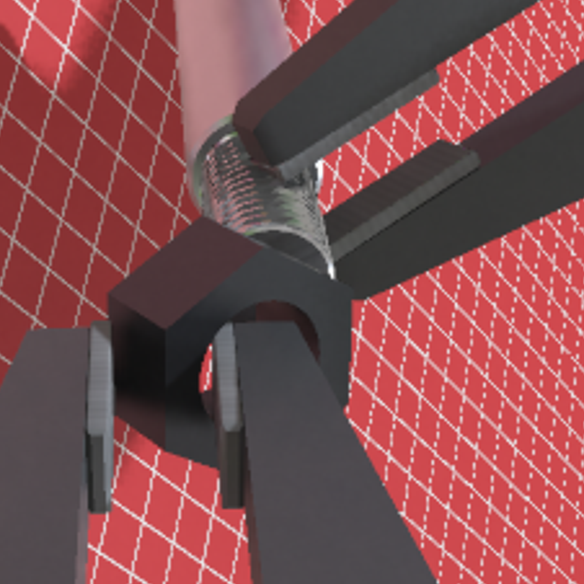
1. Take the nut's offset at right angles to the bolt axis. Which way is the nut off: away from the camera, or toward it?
away

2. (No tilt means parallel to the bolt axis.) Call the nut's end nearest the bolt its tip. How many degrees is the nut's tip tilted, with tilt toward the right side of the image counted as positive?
-30°

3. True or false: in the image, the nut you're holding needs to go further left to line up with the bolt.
False

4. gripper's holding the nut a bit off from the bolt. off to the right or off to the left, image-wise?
to the left
